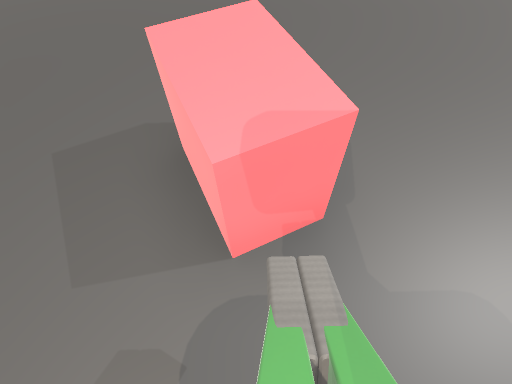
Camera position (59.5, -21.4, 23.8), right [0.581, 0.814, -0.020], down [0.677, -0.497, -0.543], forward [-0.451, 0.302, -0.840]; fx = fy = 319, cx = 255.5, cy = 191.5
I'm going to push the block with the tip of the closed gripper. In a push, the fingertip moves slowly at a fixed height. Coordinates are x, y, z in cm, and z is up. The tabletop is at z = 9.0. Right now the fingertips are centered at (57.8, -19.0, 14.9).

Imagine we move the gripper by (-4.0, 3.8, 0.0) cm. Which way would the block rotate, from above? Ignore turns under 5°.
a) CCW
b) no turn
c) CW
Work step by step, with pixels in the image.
The push goes from (295, 279) to (306, 134).
In the image, it goes mostly up.
The center of mass is at (244, 133). Projected to the push's height, it's at (241, 97).
The push's line passes right of the center of mass.
Pushing up, right of the center of mass, turns it counterclockwise.
Answer: a
